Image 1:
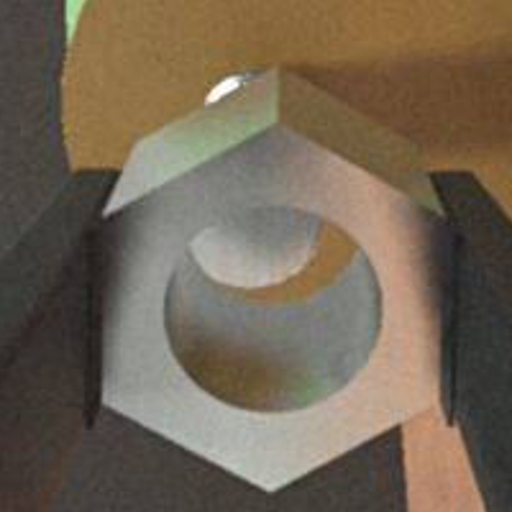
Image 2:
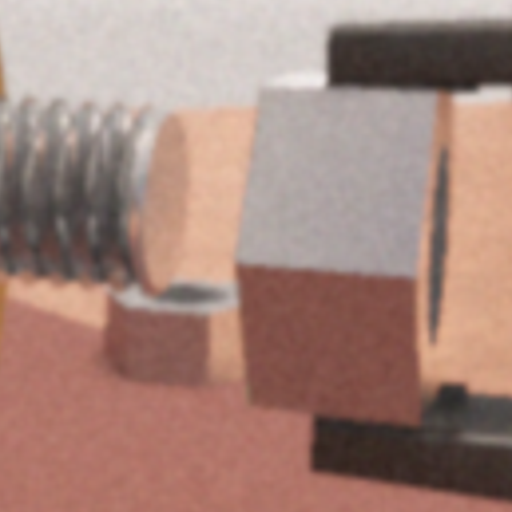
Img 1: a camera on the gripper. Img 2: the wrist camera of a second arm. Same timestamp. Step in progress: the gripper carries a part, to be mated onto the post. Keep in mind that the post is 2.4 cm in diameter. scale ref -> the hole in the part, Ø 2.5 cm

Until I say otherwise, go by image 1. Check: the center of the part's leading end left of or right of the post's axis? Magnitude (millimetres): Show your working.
Leading end at (275, 219), post at (249, 221)
Gap along the axis ≈ 11.7 mm
Pushed straight on, it lands at (275, 180)
Its miss has a component of 24.0 px right
Scale that way ≈ 6.44 px/mm
Offset = 24.0 / 6.44 = 3.7 mm
Answer: Right, 3.7 mm

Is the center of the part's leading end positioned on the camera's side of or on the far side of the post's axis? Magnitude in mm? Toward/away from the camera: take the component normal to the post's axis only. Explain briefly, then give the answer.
Image 1: leading end at (275, 219), post at (249, 221)
Image 2: leading end at (272, 232), post at (167, 201)
Let g be the gap along the axis, d the offset away from image 1's camera, and s the offset to the right in image 1
s ≈ 3.7 mm
In image 1 it looks -0.5 mm out along the axis: 0.47 g + 0.88 d - 0.03 s = -0.5
In image 2 it looks 13.2 mm out along the axis: 0.97 g - 0.25 d + 0.03 s = 13.2
Solving: g = 11.8 mm, d = -6.7 mm
Answer: Camera's side, 6.7 mm
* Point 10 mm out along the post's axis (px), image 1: (246, 257)
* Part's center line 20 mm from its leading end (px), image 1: (273, 308)
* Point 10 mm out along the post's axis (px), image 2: (248, 207)
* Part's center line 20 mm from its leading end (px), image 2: (435, 245)
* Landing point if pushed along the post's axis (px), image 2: (180, 225)

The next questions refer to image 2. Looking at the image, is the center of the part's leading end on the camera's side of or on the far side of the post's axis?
Far side
